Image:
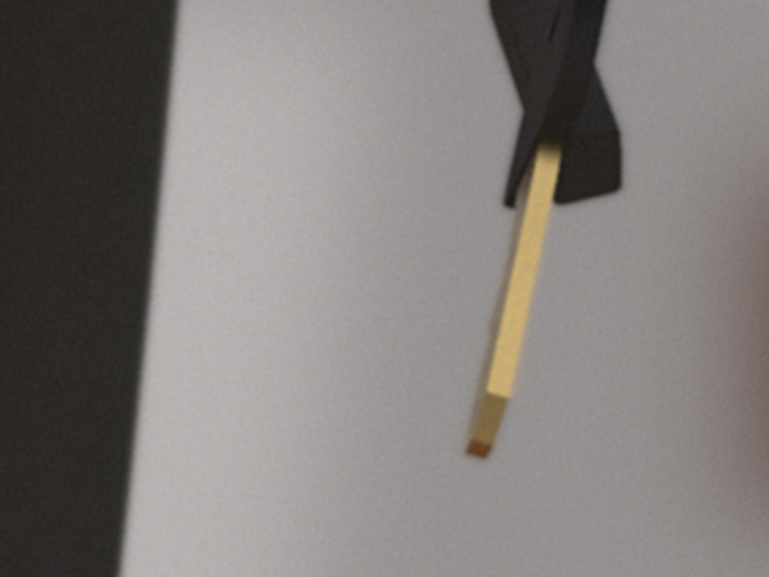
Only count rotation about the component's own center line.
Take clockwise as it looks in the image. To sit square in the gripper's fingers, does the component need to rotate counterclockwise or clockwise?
counterclockwise

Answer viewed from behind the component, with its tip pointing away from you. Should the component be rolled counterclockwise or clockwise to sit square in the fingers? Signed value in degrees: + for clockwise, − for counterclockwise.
18

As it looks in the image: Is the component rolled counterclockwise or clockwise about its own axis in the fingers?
clockwise

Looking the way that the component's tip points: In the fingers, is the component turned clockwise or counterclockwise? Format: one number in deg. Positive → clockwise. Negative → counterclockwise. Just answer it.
-18
